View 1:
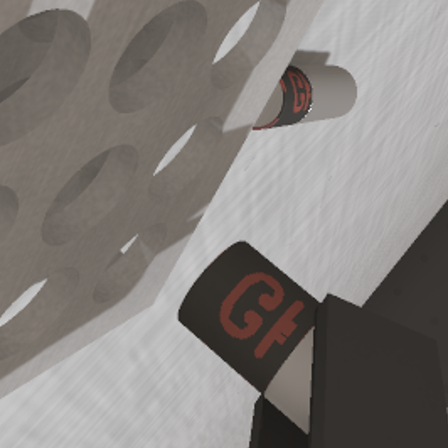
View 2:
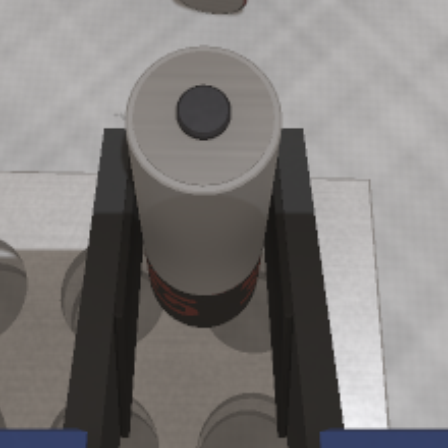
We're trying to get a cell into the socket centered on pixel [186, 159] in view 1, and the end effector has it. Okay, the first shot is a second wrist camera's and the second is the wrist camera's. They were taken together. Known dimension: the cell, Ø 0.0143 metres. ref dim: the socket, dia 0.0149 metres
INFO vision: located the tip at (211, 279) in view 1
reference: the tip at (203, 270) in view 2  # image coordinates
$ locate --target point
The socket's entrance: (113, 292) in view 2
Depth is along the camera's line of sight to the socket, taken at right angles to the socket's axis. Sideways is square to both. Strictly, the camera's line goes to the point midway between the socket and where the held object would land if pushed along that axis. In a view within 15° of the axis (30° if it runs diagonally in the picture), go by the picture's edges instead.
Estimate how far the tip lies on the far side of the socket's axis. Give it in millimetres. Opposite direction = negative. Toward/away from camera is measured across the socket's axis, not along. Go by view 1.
7.2

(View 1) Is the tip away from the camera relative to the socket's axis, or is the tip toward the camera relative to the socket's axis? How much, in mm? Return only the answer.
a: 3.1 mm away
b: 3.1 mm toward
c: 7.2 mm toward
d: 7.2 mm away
d

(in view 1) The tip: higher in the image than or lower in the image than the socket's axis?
lower

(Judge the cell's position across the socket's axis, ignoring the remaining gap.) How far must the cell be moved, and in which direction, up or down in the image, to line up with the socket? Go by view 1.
10.5 mm up
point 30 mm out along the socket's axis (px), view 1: (355, 296)
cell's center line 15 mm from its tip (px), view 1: (292, 348)
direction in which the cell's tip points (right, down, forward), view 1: [-0.78, -0.58, 0.23]
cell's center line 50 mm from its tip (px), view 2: (203, 115)
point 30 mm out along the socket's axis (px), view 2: (94, 224)
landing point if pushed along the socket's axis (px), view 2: (203, 293)
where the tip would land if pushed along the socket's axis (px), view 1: (150, 227)
